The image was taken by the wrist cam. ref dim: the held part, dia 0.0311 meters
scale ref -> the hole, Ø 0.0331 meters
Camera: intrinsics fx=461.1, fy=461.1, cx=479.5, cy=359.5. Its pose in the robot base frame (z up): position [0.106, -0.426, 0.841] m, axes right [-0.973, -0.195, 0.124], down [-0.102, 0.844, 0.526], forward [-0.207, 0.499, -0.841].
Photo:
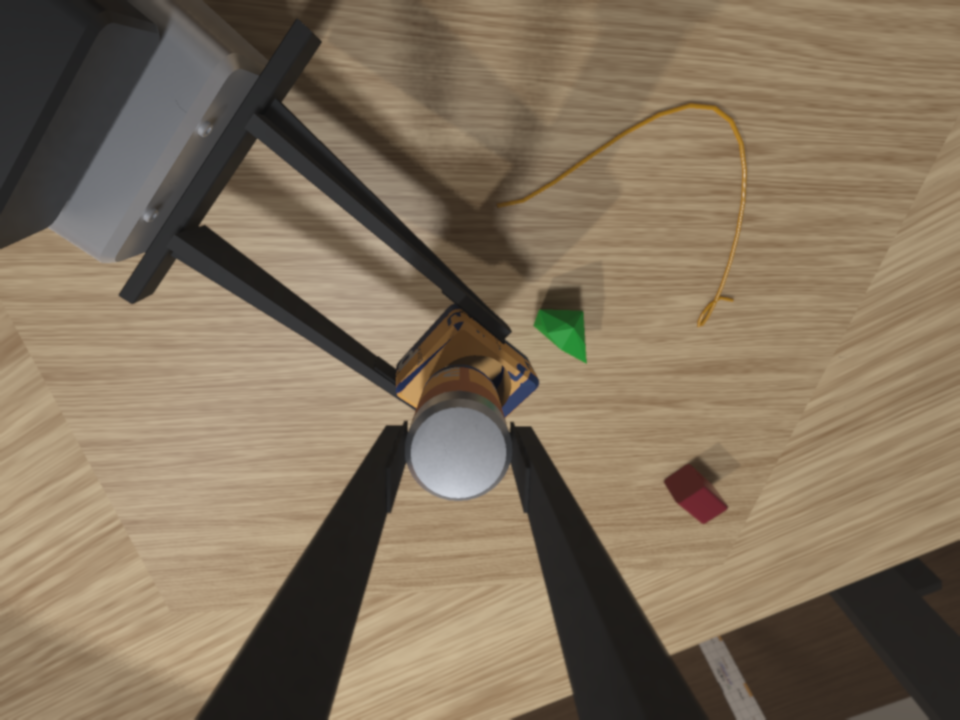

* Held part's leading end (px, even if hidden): (459, 400)
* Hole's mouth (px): (472, 390)
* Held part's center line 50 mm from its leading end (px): (458, 444)
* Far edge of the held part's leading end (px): (466, 431)
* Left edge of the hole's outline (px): (434, 399)
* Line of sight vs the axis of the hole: 33.7 degrees
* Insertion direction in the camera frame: [-0.16, -0.48, 0.86]
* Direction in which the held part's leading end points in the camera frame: [-0.04, -0.17, 0.98]
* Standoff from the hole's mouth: 5.1 mm
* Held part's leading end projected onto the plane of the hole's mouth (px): (458, 394)
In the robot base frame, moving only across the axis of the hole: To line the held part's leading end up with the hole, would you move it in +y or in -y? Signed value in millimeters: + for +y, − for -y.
-2.5
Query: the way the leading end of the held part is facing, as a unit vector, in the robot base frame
[-0.15, 0.35, -0.92]
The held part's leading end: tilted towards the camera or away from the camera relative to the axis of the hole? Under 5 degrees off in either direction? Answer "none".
Away
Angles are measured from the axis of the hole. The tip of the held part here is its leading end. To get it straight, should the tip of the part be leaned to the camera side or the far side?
Lean it 20.1° to the camera side.
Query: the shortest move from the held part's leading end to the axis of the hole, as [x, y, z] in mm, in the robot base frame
[-5.8, -2.5, -0.3]
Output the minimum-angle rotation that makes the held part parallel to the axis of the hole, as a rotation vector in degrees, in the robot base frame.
[-18, -10, -1]
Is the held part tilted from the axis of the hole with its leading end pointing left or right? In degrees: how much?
Right, 2.7 degrees
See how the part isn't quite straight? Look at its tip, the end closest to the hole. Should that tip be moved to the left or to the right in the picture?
Left
